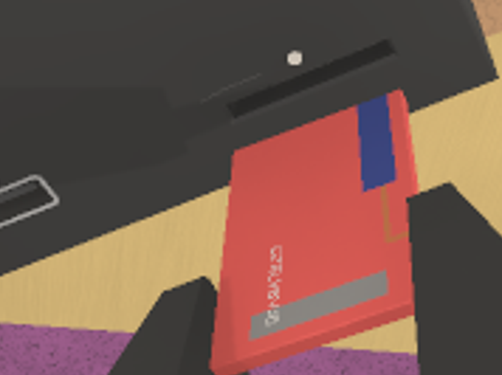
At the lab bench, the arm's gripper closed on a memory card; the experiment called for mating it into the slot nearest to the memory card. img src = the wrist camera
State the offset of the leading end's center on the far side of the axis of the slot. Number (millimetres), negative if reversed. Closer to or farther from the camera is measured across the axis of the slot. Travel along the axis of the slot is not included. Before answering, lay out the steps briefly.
Leading end at (319, 125), slot at (309, 82)
Gap along the axis ≈ 7.7 mm
Pushed straight in, it lands at (316, 88)
Its miss has a component of 6.7 px away from the camera
Scale that way ≈ 5.8 px/mm
Offset = 6.7 / 5.8 = 1.2 mm
=> 1.2

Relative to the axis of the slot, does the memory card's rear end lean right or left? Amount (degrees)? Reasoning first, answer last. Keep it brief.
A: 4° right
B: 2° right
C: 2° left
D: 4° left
Leading end at (319, 125)
30 mm back along its center line: (320, 322)
If it were straight, that would be at (331, 321)
The difference has a component of 10.4 px left
At about 9.8 px/mm, that's 10.4 / 9.8 = 1.1 mm
Its rear end leans asin(1.1 / 30) = 2° that way, so its leading end points right
=> C

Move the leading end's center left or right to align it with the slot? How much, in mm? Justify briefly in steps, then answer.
Leading end at (319, 125), slot at (309, 82)
Gap along the axis ≈ 7.7 mm
Pushed straight in, it lands at (316, 88)
Its miss has a component of 7.0 px right
Scale that way ≈ 7.22 px/mm
Offset = 7.0 / 7.22 = 1.0 mm
=> left, 1.0 mm
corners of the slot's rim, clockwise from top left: (225, 107), (387, 42), (394, 56), (234, 121)
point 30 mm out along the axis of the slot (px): (318, 254)
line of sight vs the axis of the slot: 38°
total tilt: 2°
